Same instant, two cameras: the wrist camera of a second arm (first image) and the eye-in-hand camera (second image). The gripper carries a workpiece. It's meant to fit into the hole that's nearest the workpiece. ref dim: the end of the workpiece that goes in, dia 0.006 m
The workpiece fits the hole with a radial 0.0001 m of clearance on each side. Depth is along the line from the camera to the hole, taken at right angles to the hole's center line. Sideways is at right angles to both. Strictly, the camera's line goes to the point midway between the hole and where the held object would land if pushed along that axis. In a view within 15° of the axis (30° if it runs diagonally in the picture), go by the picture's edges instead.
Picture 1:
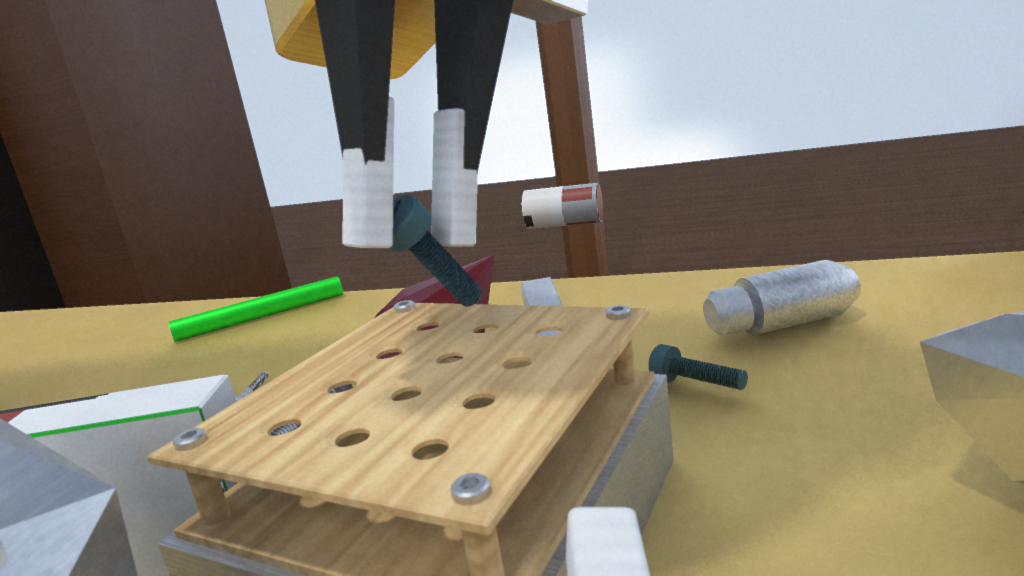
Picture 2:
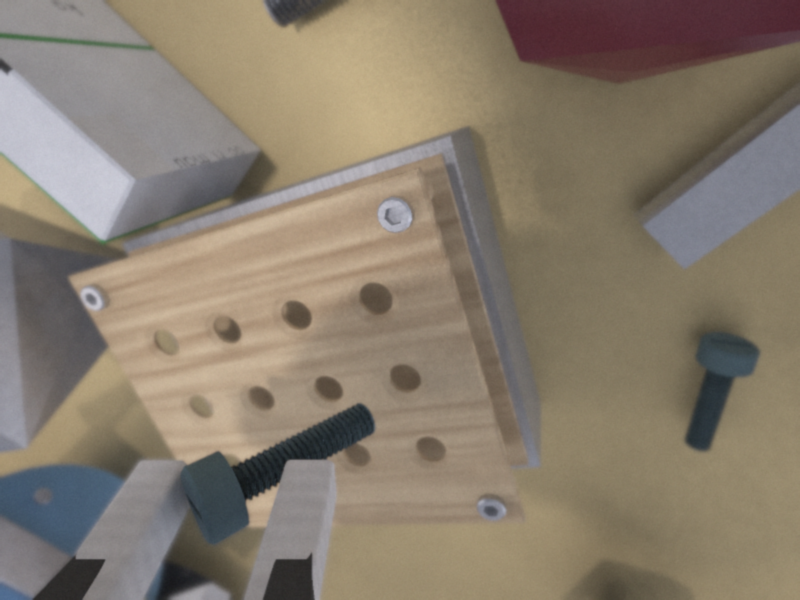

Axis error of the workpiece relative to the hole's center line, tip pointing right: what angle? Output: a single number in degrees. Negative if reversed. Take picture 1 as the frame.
26
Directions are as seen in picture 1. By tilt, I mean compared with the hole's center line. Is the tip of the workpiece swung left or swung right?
It's swung right.
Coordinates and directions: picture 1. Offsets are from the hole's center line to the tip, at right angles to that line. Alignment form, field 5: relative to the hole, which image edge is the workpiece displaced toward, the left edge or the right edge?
Left edge
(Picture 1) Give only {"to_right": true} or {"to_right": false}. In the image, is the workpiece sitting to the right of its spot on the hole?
{"to_right": false}
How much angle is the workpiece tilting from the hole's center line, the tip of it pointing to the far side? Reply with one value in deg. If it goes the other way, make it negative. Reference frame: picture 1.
24
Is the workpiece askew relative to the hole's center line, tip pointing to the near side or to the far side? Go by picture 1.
far side
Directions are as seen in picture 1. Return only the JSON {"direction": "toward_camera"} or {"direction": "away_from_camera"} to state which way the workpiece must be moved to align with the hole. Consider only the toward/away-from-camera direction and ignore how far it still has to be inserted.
{"direction": "away_from_camera"}
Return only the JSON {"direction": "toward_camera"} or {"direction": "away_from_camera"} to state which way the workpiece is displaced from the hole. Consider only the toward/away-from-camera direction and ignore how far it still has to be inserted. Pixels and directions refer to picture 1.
{"direction": "toward_camera"}
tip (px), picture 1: (472, 296)
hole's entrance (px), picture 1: (485, 325)
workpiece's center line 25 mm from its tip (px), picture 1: (405, 226)
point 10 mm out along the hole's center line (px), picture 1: (478, 286)
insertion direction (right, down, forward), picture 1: [0.15, 0.94, 0.30]
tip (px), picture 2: (366, 418)
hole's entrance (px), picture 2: (403, 381)
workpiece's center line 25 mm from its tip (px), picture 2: (222, 492)
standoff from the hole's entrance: 9 mm
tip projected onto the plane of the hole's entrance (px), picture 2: (382, 388)
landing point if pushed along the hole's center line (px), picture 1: (478, 333)
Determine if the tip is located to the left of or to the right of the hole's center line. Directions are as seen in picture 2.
left
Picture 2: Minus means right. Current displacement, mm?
3 mm
